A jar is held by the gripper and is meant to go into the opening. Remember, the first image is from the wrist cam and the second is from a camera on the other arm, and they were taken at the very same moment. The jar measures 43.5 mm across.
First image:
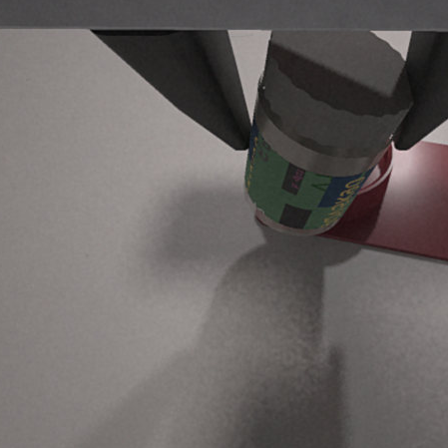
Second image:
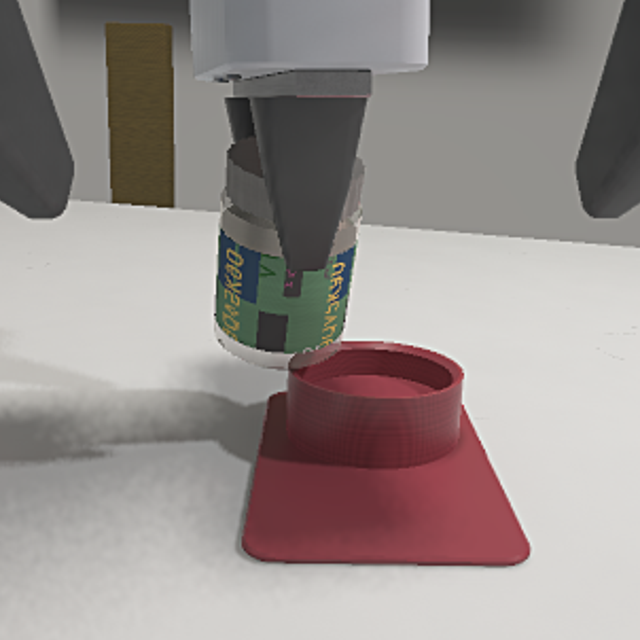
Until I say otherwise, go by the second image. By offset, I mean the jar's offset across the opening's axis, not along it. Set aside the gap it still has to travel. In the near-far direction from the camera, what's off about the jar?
It's too far from the camera.
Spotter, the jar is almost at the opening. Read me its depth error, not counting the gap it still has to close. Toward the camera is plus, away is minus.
-10.0 mm
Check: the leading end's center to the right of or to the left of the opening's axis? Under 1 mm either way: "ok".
Left
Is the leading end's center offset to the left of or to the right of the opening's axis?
Left
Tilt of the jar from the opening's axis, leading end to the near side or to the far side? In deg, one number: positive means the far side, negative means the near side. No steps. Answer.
16
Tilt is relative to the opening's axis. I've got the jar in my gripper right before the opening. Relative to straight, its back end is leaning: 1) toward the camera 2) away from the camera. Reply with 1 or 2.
1
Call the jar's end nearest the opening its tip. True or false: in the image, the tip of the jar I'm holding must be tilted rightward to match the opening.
True
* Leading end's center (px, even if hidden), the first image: [296, 191]
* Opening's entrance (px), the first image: [336, 147]
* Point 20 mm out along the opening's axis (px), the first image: [337, 117]
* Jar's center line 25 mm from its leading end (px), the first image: [311, 153]
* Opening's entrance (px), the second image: [375, 366]
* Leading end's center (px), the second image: [278, 335]
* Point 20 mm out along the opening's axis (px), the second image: [379, 308]
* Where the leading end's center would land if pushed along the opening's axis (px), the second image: [277, 353]
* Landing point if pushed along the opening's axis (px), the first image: [297, 199]
